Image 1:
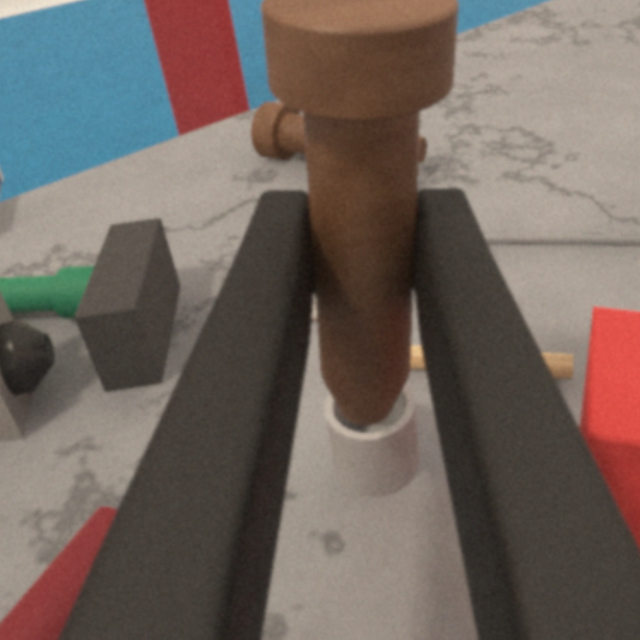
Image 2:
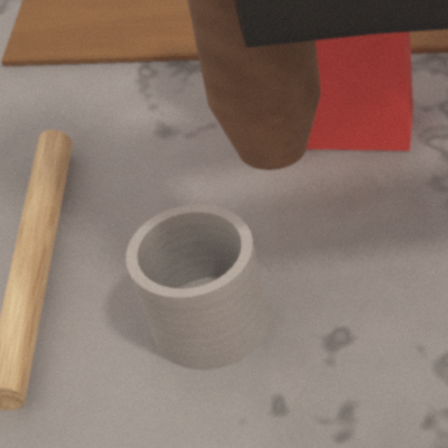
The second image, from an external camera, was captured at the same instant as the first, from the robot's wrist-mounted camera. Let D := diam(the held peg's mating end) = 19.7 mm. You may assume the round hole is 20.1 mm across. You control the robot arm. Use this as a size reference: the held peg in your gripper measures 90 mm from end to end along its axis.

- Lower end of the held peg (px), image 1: [366, 404]
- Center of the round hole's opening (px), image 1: [369, 403]
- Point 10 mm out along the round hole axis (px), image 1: [366, 376]
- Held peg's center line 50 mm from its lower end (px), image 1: [363, 220]
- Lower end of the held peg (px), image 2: [272, 148]
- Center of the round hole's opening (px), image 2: [189, 249]
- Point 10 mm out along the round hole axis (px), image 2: [178, 212]
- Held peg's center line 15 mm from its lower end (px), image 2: [261, 78]
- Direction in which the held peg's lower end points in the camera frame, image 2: [0.00, 0.68, 0.73]
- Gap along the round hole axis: 20.1 mm
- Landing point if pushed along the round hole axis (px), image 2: [286, 226]
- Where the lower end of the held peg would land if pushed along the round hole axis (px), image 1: [373, 462]
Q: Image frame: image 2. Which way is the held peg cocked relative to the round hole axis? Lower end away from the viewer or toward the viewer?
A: Toward
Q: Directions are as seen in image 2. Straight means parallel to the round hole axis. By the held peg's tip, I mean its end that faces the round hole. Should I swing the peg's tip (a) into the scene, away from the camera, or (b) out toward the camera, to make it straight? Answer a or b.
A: a
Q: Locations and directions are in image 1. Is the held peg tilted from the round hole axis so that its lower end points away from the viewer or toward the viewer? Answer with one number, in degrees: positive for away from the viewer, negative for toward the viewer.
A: +2
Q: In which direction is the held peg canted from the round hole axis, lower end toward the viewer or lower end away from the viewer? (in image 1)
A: Away
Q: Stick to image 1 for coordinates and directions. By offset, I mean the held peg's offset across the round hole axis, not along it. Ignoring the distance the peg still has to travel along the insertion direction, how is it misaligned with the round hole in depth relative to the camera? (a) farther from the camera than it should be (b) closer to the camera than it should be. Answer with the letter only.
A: b
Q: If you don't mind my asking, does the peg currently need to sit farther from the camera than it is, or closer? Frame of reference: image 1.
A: farther
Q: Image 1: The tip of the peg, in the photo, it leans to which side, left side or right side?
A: left
